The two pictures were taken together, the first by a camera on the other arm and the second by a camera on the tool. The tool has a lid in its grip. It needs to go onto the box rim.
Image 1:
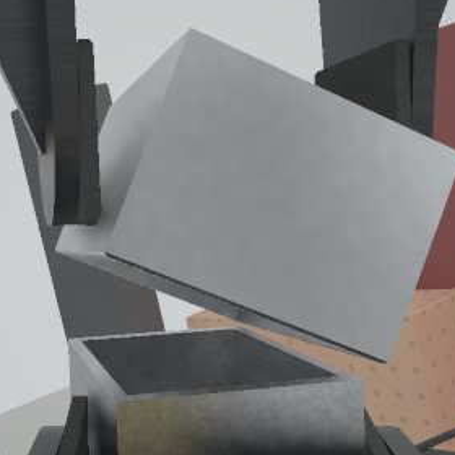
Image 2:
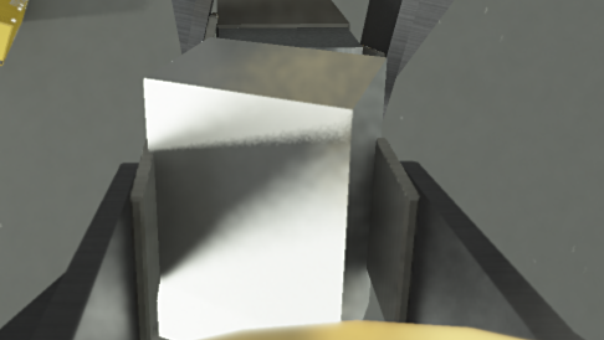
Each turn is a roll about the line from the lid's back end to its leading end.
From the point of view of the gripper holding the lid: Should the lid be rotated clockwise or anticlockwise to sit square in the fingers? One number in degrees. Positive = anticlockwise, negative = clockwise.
-0.5

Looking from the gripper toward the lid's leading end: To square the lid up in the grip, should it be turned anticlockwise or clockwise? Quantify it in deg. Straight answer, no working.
clockwise, 0.5°
